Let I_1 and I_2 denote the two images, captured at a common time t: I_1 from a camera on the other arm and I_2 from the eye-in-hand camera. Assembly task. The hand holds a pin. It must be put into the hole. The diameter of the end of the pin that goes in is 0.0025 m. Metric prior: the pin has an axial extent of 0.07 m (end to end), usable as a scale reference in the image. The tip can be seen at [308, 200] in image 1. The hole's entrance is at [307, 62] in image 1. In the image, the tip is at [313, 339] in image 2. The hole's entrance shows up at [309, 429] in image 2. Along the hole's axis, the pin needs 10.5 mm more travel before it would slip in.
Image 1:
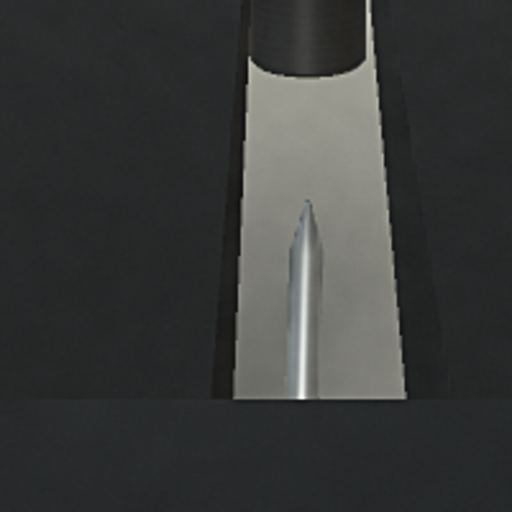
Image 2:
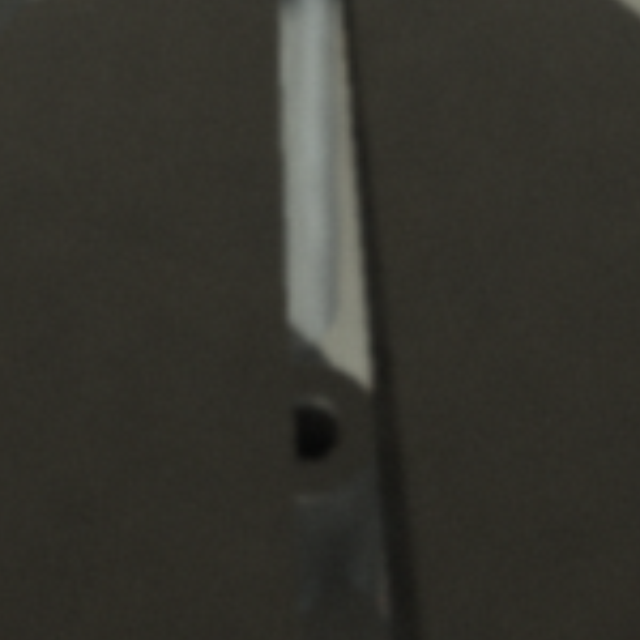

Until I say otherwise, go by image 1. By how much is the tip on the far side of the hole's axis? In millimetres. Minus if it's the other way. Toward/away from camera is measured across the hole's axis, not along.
0.6
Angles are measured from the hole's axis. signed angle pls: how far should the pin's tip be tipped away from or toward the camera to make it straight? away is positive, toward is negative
-2°
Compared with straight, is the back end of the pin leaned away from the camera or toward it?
Toward the camera
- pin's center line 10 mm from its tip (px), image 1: [304, 332]
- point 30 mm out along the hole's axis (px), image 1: [307, 455]
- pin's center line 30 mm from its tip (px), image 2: [310, 69]
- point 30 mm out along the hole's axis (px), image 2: [303, 169]
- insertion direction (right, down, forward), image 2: [0.03, 0.50, 0.86]
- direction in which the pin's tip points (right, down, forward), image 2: [0.03, 0.47, 0.88]
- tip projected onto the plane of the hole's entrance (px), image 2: [315, 421]
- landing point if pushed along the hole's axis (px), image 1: [308, 60]
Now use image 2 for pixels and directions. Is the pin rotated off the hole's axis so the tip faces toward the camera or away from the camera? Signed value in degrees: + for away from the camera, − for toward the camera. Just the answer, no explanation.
2
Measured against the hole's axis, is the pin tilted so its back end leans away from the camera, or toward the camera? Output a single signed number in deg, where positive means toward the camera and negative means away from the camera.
2
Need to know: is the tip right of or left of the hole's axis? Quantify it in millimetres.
right, 0.3 mm
